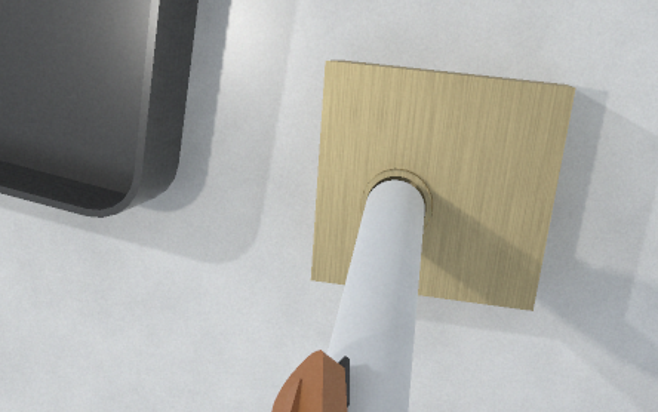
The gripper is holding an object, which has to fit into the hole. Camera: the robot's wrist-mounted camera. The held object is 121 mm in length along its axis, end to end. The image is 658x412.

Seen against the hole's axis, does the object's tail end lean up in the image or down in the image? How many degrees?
12° down
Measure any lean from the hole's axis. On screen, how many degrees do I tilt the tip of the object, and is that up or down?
12°, down
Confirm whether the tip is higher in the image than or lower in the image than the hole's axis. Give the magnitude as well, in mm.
0.0 mm
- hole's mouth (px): [396, 206]
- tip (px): [395, 208]
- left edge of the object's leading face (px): [365, 208]
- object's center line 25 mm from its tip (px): [389, 243]
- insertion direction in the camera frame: [0.14, -0.37, 0.92]
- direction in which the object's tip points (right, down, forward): [0.09, -0.55, 0.83]
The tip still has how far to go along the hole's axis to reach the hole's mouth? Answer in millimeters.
Hard to tell when looking along the axis: roughly 0 to 21 mm. A look from the side would help.
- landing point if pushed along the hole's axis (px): [396, 206]
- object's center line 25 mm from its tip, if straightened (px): [384, 226]
